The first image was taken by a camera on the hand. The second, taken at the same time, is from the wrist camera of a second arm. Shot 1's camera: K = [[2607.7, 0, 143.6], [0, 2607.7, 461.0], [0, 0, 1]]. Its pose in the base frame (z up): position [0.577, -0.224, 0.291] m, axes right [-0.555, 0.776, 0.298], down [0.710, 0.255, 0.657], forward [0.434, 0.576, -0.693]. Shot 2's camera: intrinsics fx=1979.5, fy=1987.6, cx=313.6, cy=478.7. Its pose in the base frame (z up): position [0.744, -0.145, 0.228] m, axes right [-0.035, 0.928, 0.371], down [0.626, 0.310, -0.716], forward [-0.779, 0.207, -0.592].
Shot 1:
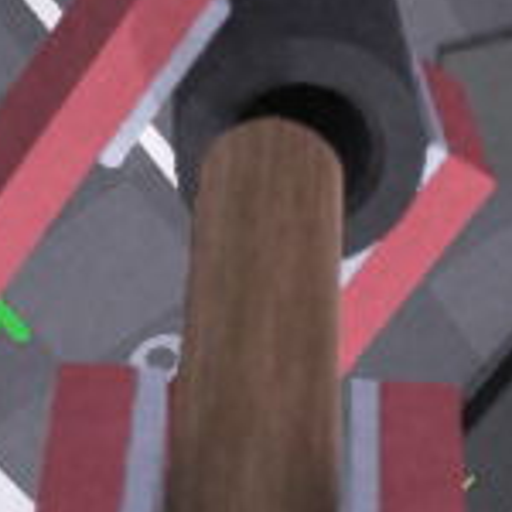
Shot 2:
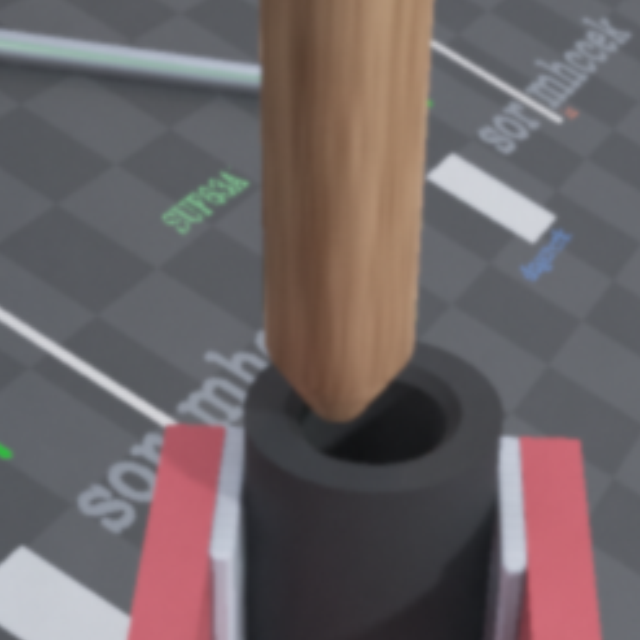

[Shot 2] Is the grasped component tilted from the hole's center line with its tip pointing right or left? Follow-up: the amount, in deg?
0°
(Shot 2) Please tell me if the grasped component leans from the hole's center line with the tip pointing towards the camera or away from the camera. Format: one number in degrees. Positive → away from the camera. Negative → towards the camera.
7
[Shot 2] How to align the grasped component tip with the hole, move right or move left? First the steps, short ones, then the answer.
Tip at (337, 404), hole at (373, 409)
Gap along the axis ≈ 0.3 mm
Pushed straight in, it lands at (337, 407)
Its miss has a component of 35.5 px left
Scale that way ≈ 14.57 px/mm
Offset = 35.5 / 14.57 = 2.4 mm
Answer: right
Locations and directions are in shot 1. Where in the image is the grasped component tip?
(272, 138)
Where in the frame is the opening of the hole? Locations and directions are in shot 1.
(299, 155)
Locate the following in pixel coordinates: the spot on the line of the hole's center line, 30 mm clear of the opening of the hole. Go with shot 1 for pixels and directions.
(324, 363)
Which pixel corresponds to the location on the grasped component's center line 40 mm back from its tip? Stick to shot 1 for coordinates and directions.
(252, 485)
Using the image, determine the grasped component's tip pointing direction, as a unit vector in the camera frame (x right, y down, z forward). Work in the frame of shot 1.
[0.07, -0.60, 0.80]
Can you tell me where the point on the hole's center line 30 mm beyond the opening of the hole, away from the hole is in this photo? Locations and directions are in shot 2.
(388, 1)
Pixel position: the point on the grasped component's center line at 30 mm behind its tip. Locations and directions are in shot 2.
(345, 25)
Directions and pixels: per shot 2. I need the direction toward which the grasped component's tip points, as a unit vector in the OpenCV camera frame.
[-0.01, 0.70, 0.72]
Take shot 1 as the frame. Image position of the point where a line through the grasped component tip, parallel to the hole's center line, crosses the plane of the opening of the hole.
(272, 137)
